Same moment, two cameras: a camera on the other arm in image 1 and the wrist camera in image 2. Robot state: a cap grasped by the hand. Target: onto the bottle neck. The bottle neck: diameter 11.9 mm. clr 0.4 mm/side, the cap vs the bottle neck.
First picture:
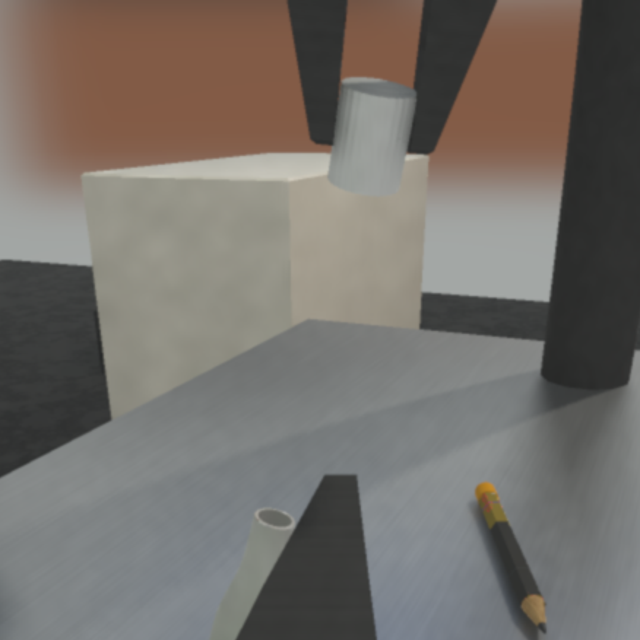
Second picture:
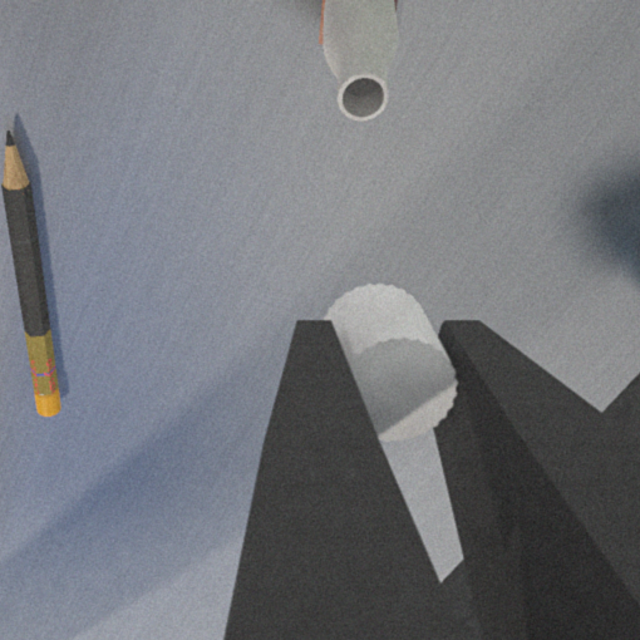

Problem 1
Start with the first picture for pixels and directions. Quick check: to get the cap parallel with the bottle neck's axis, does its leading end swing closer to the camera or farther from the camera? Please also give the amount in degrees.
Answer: Closer, 14°
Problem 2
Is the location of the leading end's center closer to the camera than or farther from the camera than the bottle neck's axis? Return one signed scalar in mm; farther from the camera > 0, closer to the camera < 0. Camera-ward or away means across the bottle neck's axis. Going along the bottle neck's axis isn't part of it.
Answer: +1.1
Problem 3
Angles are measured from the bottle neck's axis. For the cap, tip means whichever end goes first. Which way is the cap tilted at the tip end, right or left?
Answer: Right
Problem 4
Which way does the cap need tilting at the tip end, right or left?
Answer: Left
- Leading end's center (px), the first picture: (363, 183)
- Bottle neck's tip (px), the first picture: (275, 518)
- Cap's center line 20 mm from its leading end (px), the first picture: (379, 88)
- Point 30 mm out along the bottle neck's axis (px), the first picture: (300, 420)
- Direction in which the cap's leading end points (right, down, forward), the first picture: [-0.13, 0.75, 0.64]
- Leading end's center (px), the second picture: (373, 331)
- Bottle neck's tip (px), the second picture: (363, 97)
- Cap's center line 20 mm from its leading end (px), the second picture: (396, 390)
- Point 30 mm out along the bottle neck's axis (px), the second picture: (365, 155)
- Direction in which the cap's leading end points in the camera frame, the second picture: [0.06, -0.46, 0.89]
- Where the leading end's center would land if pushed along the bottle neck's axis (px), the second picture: (362, 102)
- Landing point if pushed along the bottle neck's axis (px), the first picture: (275, 516)
